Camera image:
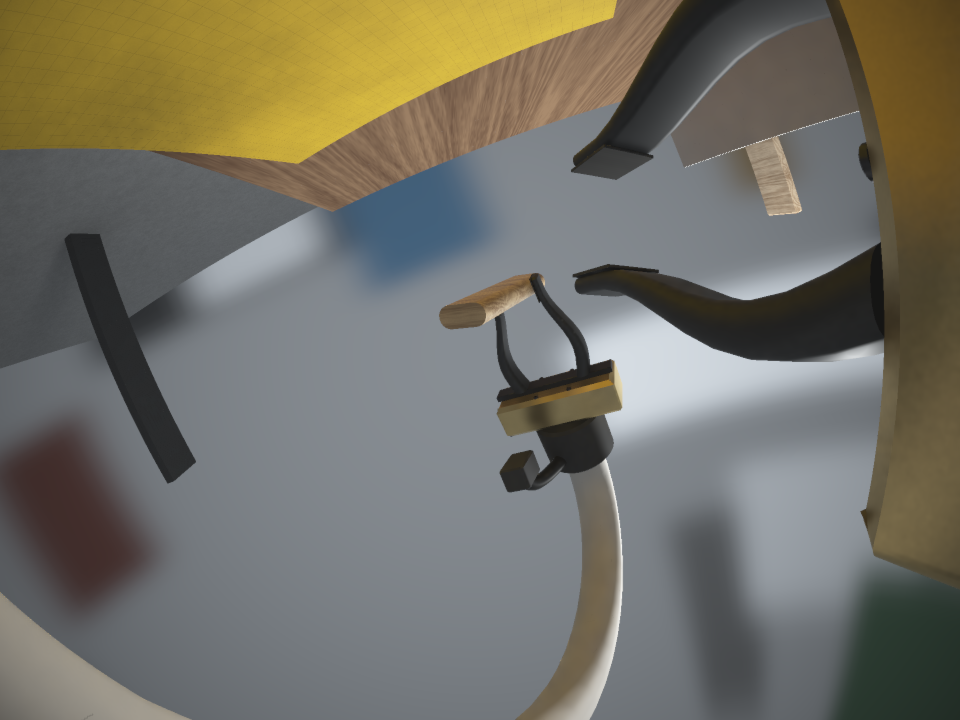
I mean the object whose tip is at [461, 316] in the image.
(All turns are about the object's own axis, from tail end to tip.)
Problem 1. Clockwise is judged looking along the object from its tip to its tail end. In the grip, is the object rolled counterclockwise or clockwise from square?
clockwise
